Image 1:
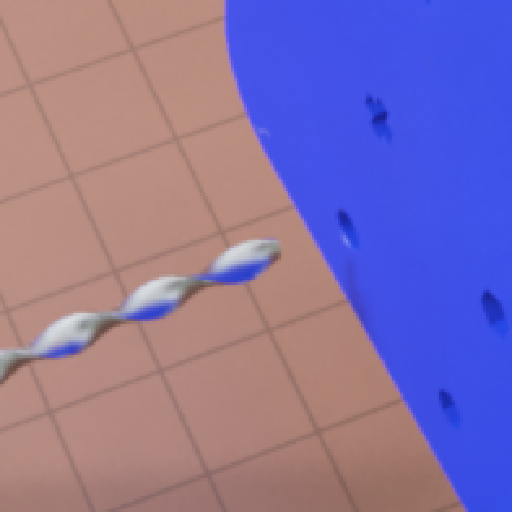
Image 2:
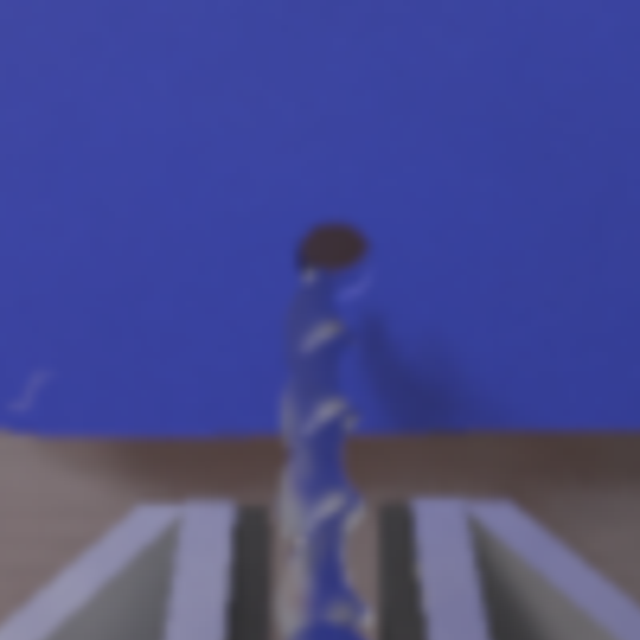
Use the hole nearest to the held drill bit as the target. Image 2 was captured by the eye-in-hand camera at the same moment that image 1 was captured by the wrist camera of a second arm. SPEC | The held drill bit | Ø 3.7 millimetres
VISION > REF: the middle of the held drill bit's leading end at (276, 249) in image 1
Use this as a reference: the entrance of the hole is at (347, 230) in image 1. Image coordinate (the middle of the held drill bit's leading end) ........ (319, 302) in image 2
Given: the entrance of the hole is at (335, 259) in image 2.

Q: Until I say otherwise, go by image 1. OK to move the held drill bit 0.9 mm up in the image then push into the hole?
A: Not yet. That move goes the wrong way. Shift the held drill bit 0.9 mm down in the image. Then slide it straight in.

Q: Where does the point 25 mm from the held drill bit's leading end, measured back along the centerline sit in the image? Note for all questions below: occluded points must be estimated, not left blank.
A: (40, 349)

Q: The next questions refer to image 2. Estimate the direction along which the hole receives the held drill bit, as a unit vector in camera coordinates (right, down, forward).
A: [0.02, -0.23, 0.97]

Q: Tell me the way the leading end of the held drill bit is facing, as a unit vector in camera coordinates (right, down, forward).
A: [0.02, -0.24, 0.97]

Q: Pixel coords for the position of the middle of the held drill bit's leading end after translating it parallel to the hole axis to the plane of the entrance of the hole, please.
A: (318, 254)

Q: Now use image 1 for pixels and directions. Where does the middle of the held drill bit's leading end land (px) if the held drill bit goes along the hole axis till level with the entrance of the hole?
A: (343, 221)
